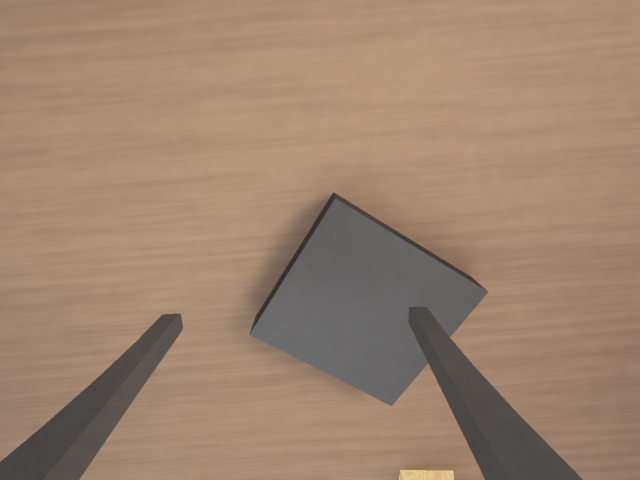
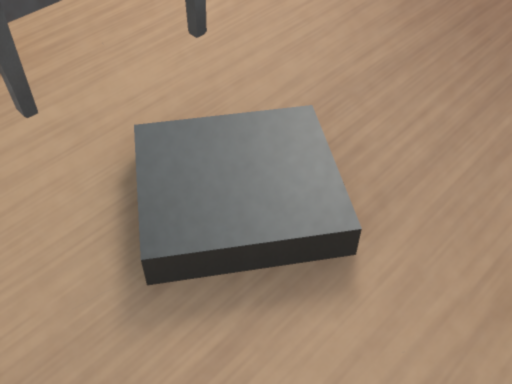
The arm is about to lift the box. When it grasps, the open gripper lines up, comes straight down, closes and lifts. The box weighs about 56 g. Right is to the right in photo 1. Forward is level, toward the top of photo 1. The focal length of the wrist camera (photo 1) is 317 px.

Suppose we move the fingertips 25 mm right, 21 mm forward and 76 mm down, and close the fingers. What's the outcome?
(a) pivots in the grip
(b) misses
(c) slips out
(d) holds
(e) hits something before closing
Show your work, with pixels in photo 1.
Open fingertips: [272, 217] and [417, 213]
Their height above the table: 8 mm
Way in: clear.
The fingers overlap it by 13 mm from their tips.
They meet a corner or a slope.
That's too steep for friction to hold.
Answer: c
